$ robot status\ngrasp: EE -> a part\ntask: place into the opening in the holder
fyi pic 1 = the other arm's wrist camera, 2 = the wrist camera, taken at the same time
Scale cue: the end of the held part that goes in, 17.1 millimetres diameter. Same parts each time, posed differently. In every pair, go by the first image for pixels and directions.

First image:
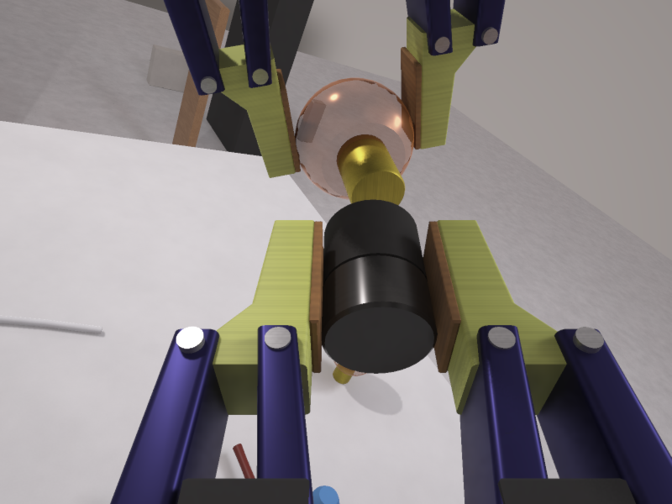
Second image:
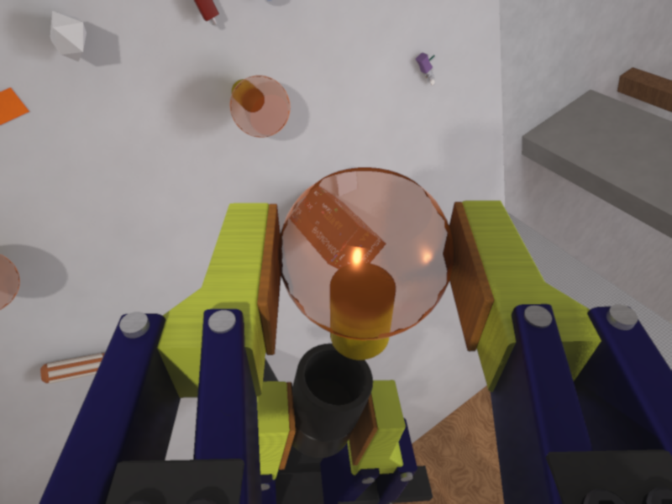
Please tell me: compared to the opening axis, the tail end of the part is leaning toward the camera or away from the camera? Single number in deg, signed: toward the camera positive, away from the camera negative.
0
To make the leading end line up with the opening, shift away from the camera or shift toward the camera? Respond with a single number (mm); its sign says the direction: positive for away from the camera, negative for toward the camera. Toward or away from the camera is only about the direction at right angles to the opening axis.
-1.6
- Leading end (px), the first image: (378, 194)
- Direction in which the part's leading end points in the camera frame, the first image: [0.18, 0.65, -0.74]
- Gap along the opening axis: 20.2 mm

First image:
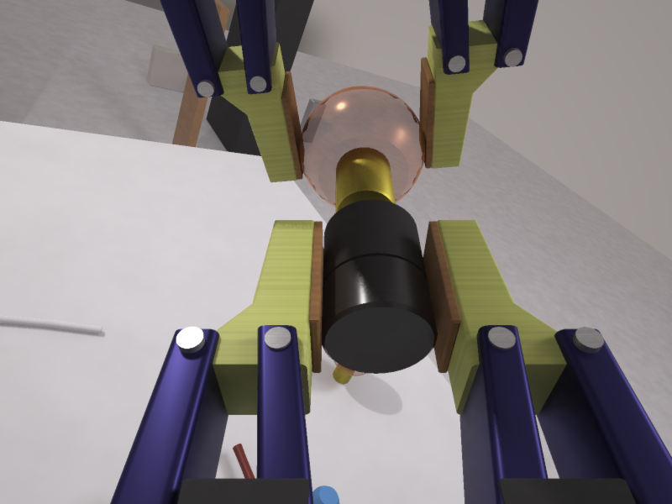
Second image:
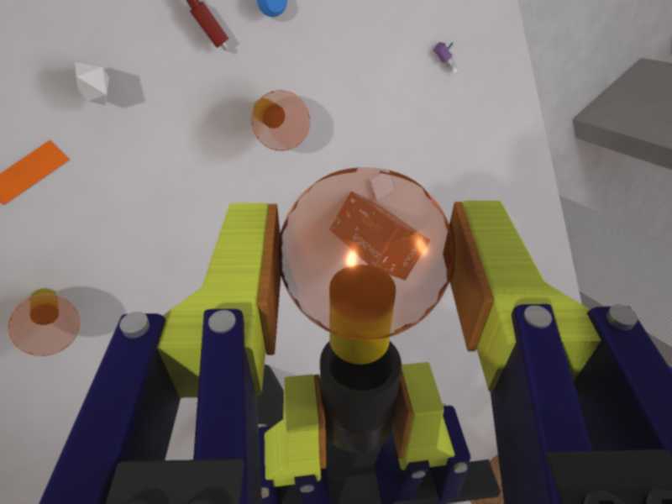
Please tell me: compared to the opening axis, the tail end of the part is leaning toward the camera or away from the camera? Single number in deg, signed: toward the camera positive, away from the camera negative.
0
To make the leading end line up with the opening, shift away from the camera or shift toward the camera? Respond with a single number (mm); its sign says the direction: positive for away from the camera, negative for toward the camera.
-0.2
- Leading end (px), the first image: (365, 214)
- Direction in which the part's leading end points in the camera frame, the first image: [-0.01, 0.68, -0.74]
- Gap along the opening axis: 9.9 mm

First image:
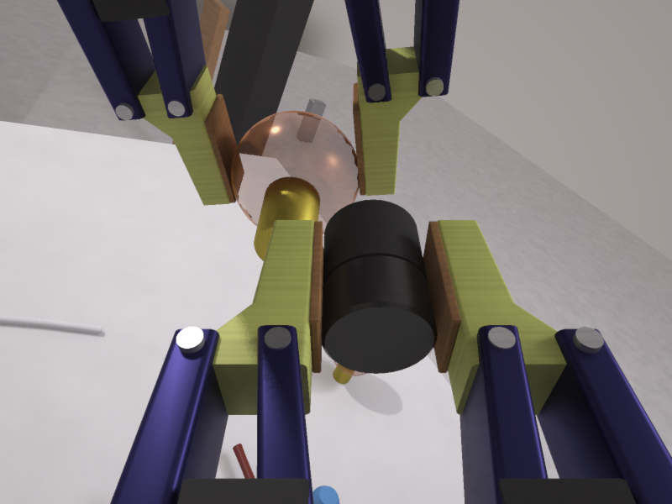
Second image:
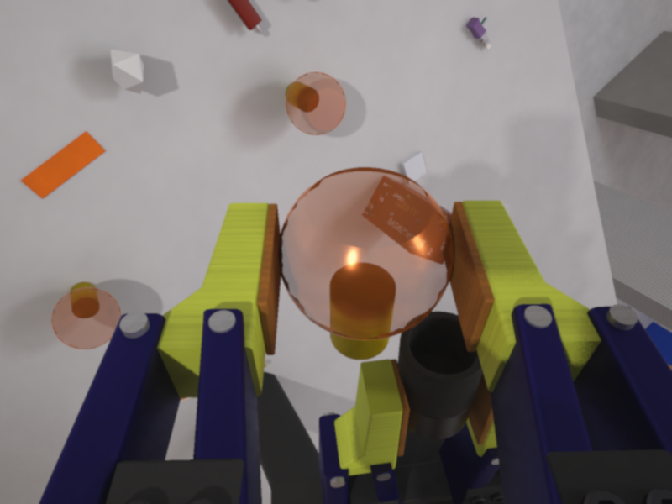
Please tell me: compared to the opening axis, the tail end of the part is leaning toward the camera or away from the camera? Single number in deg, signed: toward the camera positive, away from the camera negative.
+2
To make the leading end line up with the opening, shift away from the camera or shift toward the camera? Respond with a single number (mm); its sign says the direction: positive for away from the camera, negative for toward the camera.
-6.2
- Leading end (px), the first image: (284, 248)
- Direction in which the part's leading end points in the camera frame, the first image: [-0.04, 0.70, -0.72]
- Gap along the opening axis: 1.2 mm
